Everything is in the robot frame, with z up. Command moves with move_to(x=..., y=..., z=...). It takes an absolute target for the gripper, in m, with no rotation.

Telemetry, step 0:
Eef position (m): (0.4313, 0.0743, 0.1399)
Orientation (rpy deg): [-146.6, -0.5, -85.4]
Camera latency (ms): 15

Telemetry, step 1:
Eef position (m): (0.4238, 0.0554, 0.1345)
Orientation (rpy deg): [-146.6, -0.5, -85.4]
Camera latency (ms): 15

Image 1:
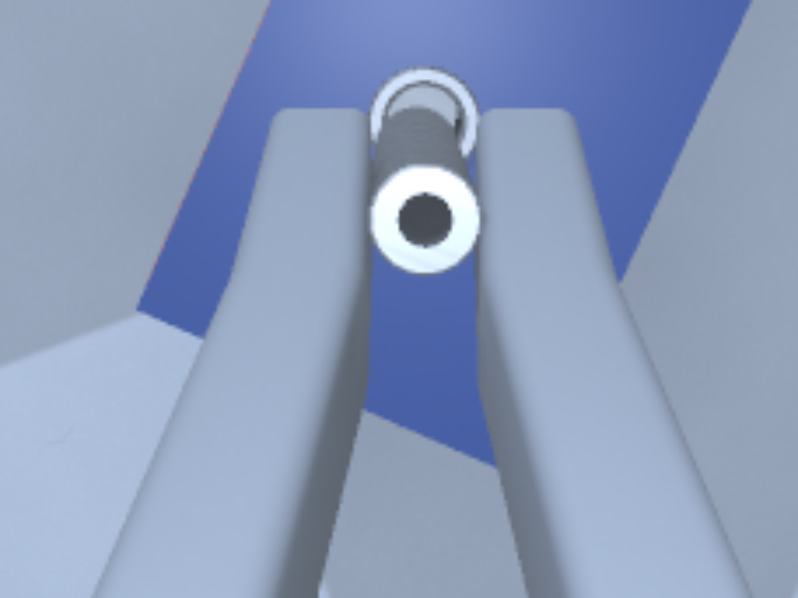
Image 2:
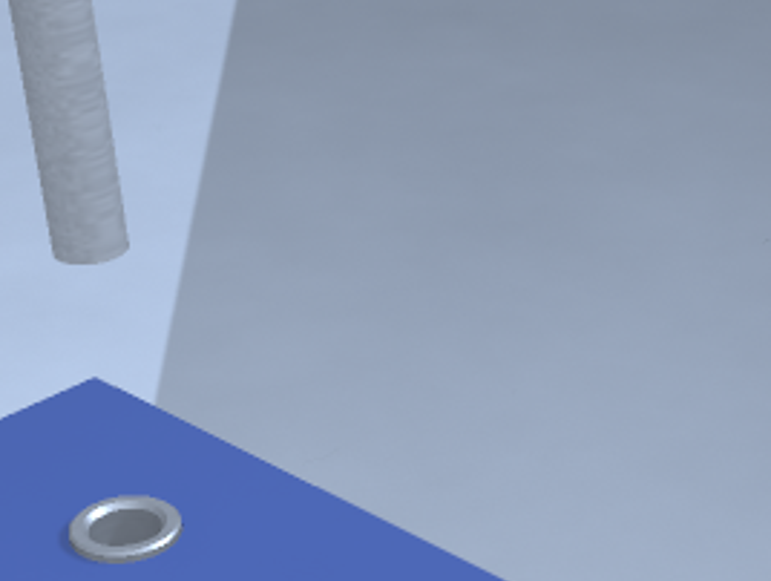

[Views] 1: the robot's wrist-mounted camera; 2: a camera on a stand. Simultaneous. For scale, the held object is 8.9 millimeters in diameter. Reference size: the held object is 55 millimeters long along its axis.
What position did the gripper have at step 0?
(0.4313, 0.0743, 0.1399)
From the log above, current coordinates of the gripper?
(0.4238, 0.0554, 0.1345)
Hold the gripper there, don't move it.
move_to(x=0.4238, y=0.0554, z=0.1345)
